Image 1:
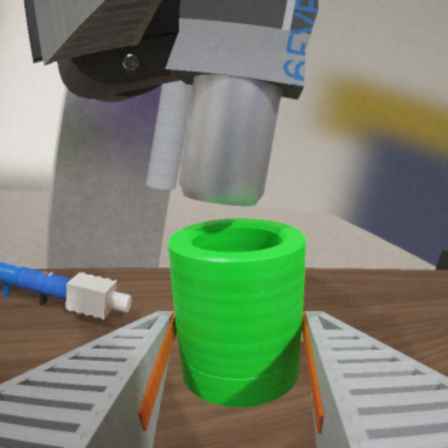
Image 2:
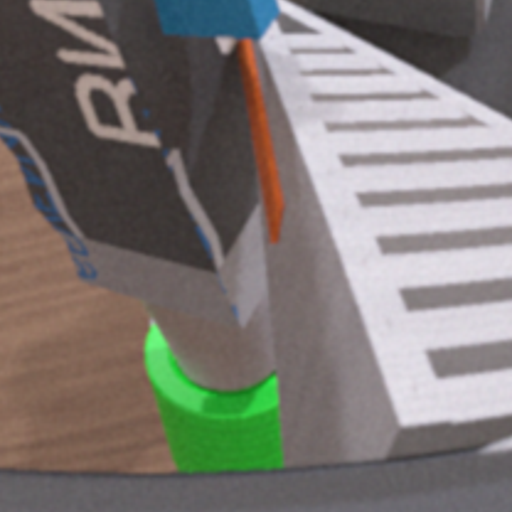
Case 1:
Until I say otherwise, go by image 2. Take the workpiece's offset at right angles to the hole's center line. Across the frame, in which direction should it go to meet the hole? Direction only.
left
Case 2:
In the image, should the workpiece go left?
Yes
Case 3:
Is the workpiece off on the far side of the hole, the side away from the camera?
No
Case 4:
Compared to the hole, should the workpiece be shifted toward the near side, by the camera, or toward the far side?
Toward the far side, 5.0 mm.
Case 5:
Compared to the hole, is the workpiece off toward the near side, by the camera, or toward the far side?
Toward the near side, 5.0 mm.
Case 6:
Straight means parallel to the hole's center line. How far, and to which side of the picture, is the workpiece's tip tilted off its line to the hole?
11° to the right
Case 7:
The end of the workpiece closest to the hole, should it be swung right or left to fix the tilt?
It should be swung left.
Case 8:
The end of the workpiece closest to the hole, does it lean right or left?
It leans right.
